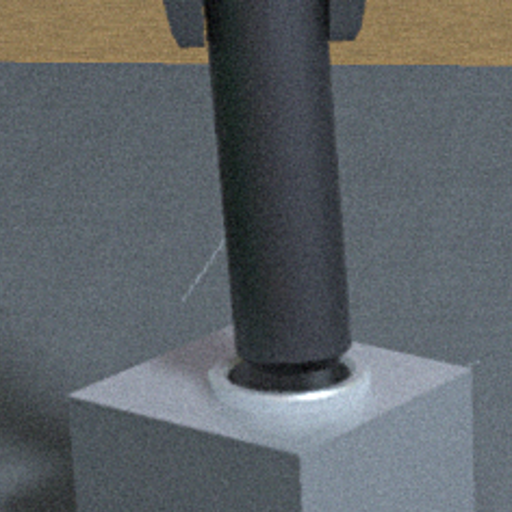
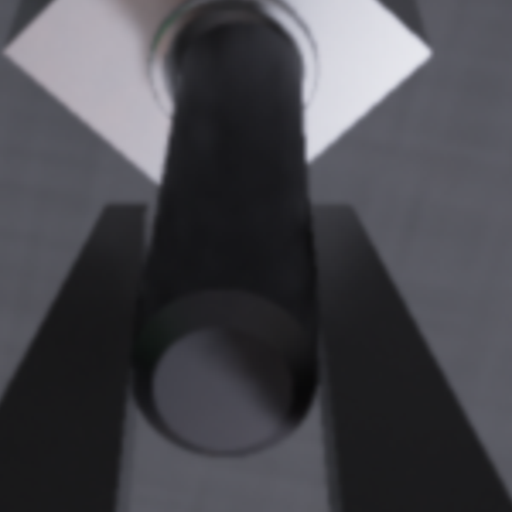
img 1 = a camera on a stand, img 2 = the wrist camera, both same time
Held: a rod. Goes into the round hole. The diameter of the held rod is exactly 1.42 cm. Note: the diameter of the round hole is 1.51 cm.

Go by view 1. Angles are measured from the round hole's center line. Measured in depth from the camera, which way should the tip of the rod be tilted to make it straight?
Away from the camera
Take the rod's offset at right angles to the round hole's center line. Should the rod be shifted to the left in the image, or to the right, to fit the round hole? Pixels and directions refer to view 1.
It should be shifted to the left.
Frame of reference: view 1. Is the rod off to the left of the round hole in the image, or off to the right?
It's off to the right.
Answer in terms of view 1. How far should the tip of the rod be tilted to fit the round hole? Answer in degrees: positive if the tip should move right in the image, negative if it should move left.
-2°
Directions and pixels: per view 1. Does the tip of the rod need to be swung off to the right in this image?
No.
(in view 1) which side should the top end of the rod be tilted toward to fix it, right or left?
right
